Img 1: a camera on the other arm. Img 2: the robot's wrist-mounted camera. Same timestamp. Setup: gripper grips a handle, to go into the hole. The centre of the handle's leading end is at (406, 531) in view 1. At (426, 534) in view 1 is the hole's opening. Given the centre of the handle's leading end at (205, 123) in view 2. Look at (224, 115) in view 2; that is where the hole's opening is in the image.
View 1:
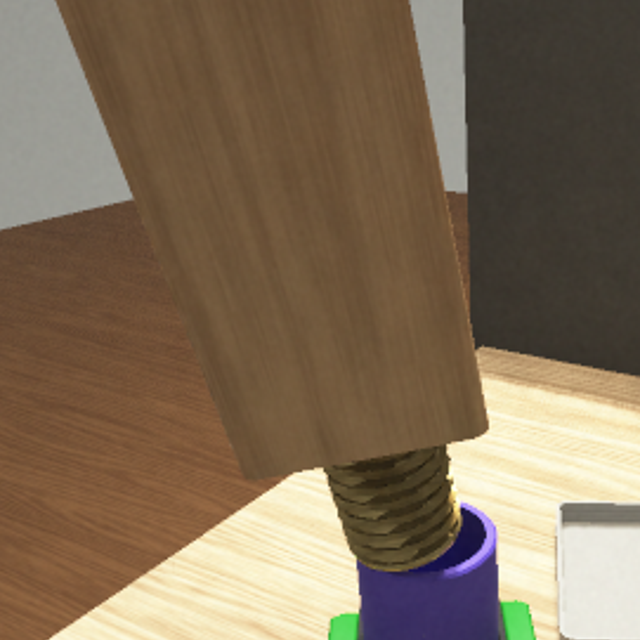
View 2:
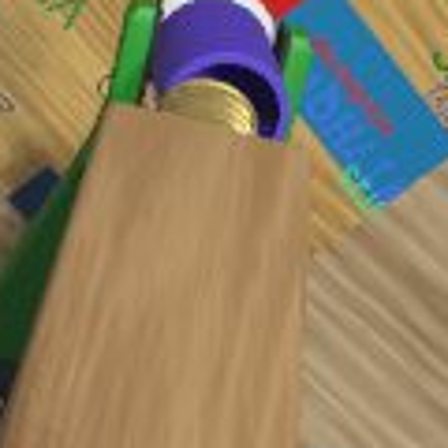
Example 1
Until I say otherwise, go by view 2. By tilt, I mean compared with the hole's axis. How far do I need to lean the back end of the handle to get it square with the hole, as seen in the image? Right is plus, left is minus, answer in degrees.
11°
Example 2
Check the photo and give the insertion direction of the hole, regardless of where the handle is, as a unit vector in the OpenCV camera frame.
[-0.09, -0.44, 0.90]
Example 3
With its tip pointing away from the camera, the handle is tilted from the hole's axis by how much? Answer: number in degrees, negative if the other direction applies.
-3
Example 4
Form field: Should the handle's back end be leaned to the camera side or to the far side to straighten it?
The back end should be leaned 3° to the camera side.
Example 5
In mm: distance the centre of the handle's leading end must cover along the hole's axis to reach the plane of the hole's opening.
1.6 mm
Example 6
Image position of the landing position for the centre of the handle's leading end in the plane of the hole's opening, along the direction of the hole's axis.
(204, 119)
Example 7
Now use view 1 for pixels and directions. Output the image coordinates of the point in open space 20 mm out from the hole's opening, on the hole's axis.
(419, 404)
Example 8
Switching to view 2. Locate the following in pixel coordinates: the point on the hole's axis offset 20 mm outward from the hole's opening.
(238, 177)
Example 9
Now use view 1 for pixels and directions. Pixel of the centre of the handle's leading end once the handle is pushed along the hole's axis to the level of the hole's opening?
(406, 541)
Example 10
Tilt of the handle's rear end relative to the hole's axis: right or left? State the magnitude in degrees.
left, 9°
